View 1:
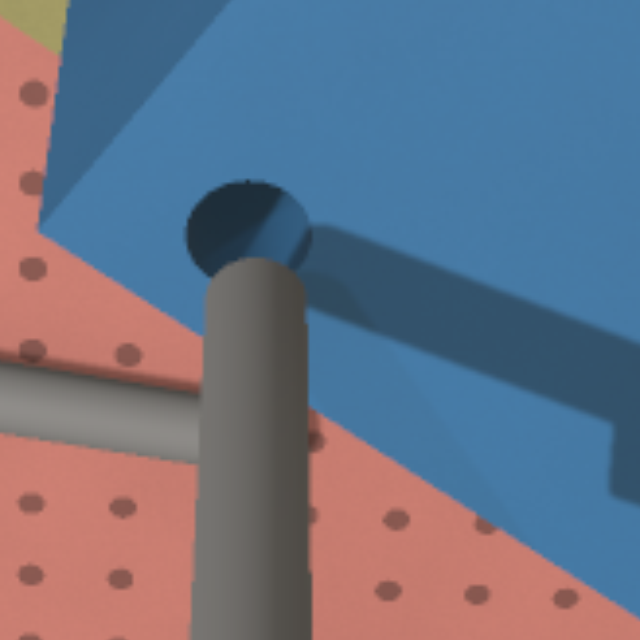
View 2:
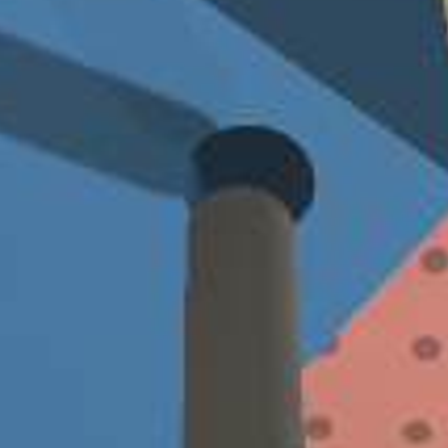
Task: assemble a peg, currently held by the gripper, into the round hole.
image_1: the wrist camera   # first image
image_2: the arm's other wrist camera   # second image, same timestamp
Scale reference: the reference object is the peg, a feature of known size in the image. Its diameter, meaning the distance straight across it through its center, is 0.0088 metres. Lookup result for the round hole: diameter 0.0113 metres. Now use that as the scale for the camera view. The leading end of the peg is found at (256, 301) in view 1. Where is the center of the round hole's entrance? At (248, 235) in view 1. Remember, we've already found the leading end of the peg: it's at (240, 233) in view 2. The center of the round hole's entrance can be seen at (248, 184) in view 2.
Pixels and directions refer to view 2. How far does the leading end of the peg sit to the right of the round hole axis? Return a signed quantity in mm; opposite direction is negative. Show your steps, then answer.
Tip at (240, 233), round hole at (248, 184)
Gap along the axis ≈ 9.7 mm
Pushed straight in, it lands at (240, 176)
Its miss has a component of 7.6 px to the left
Scale that way ≈ 11.84 px/mm
Offset = 7.6 / 11.84 = 0.6 mm
Final answer: -0.6

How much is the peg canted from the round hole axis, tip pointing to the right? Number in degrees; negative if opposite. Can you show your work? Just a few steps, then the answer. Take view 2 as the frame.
Tip at (240, 233)
30 mm back along its center line: (243, 441)
If it were straight, that would be at (238, 442)
The difference has a component of 5.0 px to the right
At about 13.98 px/mm, that's 5.0 / 13.98 = 0.4 mm
Its rear end leans asin(0.4 / 30) = 1° that way, so its tip points to the left
Final answer: -1

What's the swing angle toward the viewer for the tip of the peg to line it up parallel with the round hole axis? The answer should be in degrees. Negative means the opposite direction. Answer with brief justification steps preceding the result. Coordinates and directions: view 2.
Tip at (240, 233)
30 mm back along its center line: (243, 441)
If it were straight, that would be at (238, 442)
The difference has a component of 0.3 px toward the viewer
At about 11.55 px/mm, that's 0.3 / 11.55 = 0.0 mm
Its rear end leans asin(0.0 / 30) = 0° that way
Final answer: 0

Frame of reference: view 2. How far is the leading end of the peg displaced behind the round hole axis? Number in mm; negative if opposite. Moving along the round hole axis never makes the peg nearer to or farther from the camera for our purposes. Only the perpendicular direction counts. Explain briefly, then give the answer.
View 2: tip at (240, 233), round hole at (248, 184)
View 1: tip at (256, 301), round hole at (248, 235)
Let g be the gap along the axis, d the offset away from view 2's camera, and s the offset to the right in view 2
s ≈ -0.6 mm
In view 2 it looks 4.0 mm out along the axis: 0.48 g + 0.88 d = 4.0
In view 1 it looks 5.6 mm out along the axis: 0.51 g - 0.86 d - 0.01 s = 5.6
Solving: g = 9.7 mm, d = -0.7 mm
Final answer: -0.7
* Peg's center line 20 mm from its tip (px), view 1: (254, 435)
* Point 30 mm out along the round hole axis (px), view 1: (249, 429)
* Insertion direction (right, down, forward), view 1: [0.00, -0.58, 0.82]
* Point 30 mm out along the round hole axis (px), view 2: (247, 377)
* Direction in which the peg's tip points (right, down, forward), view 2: [-0.01, -0.53, 0.85]
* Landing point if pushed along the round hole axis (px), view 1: (255, 243)
